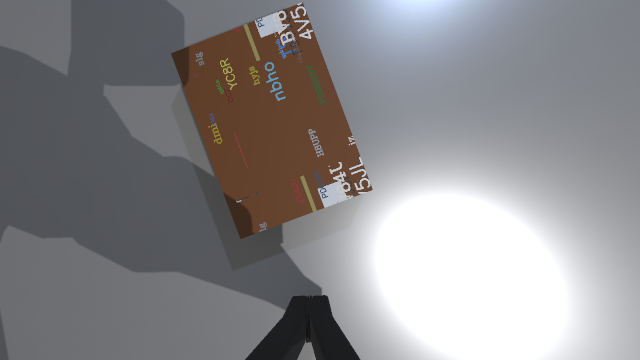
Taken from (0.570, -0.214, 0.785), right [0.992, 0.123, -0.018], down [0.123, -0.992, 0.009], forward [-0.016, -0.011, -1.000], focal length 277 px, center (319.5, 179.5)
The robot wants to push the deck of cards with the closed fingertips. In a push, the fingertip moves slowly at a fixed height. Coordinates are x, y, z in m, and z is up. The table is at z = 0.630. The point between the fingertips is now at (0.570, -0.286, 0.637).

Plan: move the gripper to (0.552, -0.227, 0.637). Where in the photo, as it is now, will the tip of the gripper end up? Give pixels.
(289, 195)

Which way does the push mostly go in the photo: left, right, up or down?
up

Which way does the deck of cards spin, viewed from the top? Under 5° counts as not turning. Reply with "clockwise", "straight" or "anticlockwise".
straight
